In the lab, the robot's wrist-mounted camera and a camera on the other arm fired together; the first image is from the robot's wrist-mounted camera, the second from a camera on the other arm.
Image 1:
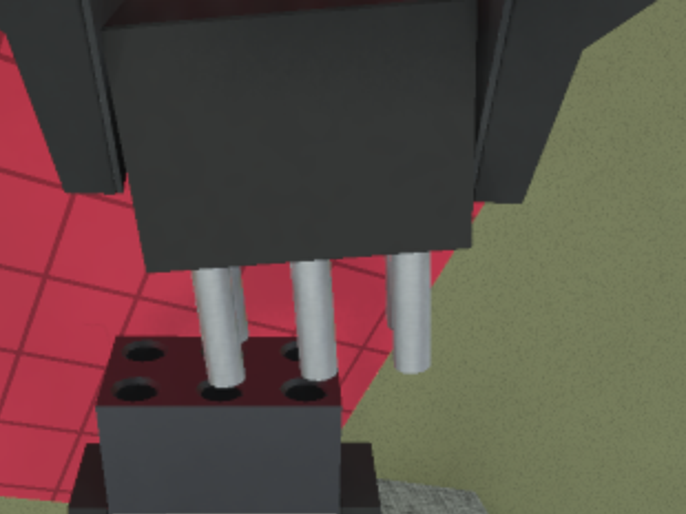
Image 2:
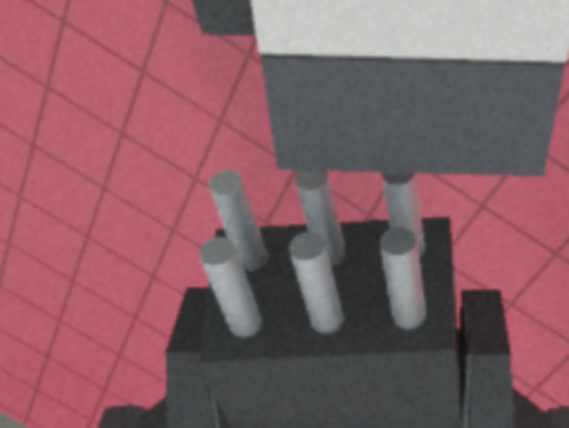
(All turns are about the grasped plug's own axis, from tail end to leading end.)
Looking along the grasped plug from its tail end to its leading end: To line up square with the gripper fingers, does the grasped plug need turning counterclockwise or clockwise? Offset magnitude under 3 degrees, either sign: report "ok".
ok

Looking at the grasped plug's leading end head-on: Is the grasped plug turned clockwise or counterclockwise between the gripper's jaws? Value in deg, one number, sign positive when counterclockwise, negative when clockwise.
0
